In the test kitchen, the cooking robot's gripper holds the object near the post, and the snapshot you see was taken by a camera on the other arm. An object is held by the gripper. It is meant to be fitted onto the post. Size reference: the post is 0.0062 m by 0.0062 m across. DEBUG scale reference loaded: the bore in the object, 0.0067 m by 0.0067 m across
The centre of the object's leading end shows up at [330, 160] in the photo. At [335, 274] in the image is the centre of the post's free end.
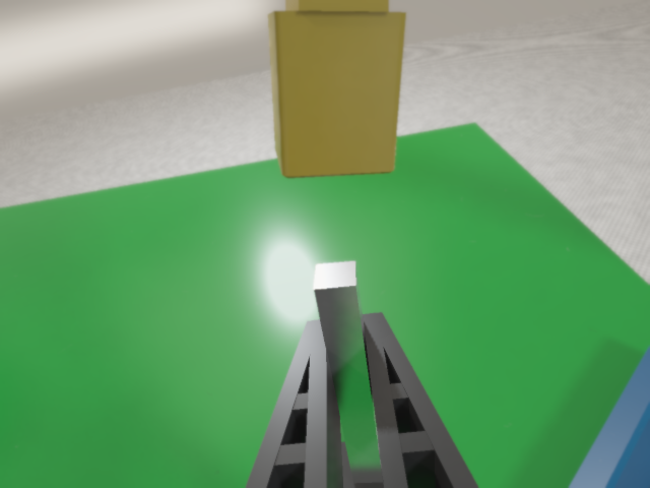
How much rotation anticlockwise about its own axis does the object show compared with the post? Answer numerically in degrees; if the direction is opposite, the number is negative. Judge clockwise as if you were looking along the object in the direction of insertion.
13
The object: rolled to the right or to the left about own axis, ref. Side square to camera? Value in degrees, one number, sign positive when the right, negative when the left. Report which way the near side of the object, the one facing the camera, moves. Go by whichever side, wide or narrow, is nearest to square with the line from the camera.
11
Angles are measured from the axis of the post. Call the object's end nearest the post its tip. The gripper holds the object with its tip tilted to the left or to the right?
The tip is tilted to the left.
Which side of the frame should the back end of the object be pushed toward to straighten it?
Left
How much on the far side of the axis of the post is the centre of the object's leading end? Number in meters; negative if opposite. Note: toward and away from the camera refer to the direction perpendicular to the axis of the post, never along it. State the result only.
-0.0004
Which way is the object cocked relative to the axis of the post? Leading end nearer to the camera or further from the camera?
nearer
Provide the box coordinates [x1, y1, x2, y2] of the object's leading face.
[274, 146, 396, 179]
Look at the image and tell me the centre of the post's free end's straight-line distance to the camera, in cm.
6.4 cm
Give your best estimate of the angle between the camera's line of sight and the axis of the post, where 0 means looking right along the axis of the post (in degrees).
54°
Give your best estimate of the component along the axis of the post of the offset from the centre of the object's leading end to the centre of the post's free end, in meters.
0.0179 m
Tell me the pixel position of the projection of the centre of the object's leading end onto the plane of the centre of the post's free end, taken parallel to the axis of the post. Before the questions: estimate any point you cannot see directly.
[347, 274]
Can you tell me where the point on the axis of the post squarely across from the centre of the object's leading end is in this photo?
[316, 162]
